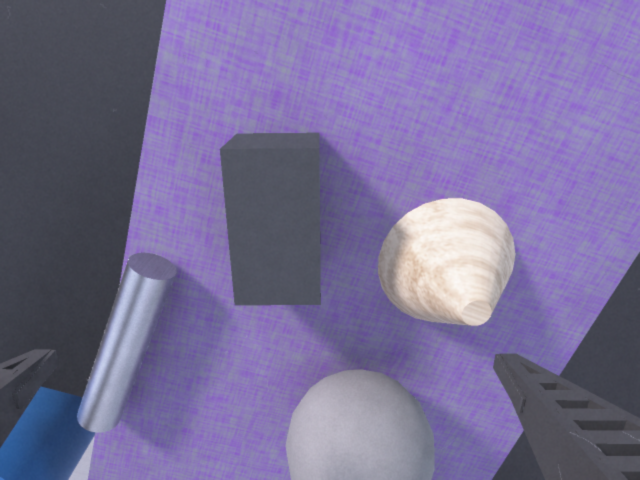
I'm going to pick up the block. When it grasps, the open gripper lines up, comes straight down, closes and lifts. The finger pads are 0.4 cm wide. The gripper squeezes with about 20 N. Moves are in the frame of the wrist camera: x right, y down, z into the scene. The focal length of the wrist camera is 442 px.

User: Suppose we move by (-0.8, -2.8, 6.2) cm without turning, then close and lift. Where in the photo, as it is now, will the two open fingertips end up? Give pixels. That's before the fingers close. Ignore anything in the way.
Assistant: (131, 243) and (411, 246)

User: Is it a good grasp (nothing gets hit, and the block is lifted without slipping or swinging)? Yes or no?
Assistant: No

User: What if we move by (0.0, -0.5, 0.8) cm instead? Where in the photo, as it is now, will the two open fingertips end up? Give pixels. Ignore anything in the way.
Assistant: (75, 328) and (482, 332)

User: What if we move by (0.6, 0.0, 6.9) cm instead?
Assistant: (172, 311) and (441, 314)

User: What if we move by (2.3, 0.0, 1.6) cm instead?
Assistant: (170, 342) and (552, 345)

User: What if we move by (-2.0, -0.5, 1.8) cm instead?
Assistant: (24, 325) and (400, 328)
